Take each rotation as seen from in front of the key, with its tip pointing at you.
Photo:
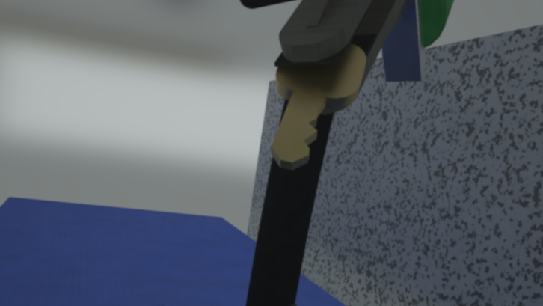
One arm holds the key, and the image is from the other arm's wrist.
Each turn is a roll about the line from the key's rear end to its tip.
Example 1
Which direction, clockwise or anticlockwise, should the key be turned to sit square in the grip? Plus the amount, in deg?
Anticlockwise, 18°
